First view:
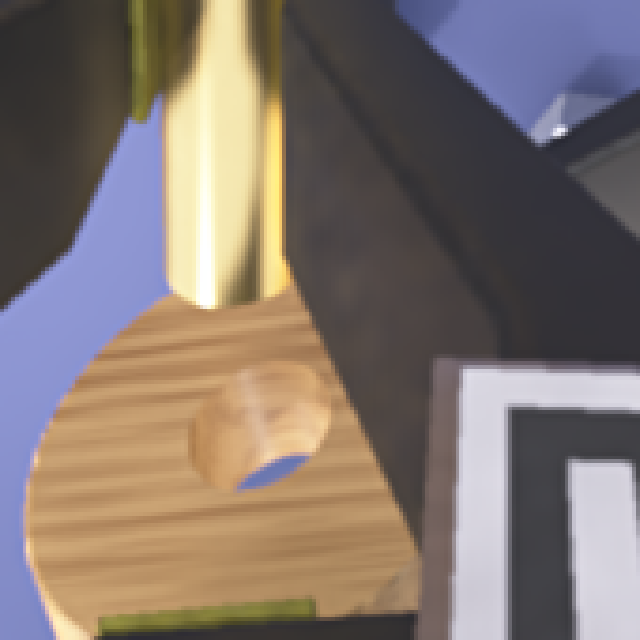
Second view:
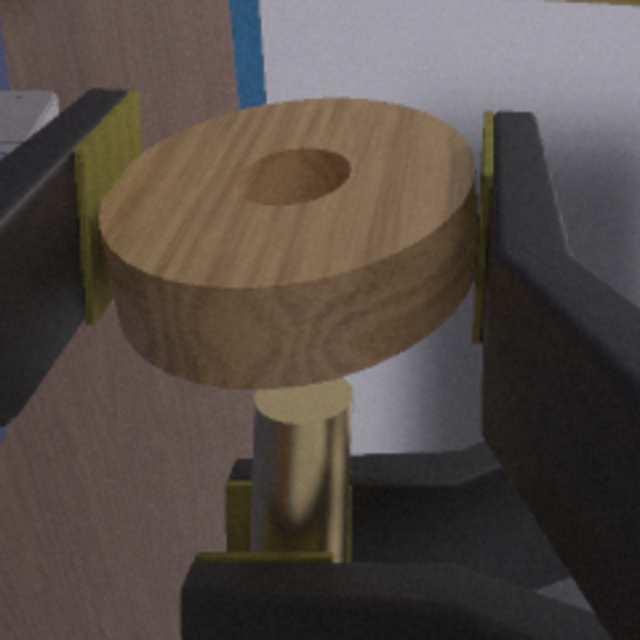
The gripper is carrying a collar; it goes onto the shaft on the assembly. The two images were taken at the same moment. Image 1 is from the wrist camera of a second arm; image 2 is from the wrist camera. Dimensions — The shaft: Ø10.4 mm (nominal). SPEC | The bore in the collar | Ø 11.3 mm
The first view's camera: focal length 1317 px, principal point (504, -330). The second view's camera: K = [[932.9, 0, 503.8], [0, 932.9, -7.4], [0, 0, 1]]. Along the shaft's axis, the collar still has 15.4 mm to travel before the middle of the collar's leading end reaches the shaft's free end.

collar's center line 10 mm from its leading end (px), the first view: (285, 512)
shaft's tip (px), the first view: (234, 256)
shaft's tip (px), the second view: (304, 395)
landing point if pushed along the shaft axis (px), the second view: (299, 404)
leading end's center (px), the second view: (304, 265)

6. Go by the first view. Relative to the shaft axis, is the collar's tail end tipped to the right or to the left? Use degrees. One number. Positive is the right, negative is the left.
12

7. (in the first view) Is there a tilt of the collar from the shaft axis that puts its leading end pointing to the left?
yes
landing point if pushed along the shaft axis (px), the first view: (259, 256)

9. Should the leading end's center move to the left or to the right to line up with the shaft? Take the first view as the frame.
left

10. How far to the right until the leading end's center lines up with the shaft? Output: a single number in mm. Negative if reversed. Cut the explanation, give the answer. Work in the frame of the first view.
-1.9
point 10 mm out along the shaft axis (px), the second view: (307, 306)

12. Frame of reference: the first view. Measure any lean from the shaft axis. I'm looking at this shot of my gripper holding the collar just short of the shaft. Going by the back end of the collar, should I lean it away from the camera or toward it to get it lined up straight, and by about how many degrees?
Toward the camera, 3°
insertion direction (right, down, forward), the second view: [-0.06, 0.99, 0.13]
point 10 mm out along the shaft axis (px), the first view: (235, 366)
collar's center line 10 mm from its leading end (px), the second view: (294, 179)
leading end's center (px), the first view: (259, 422)
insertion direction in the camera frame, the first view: [0.05, -0.96, -0.26]

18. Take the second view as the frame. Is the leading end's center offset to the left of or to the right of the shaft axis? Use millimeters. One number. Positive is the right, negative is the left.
-0.5
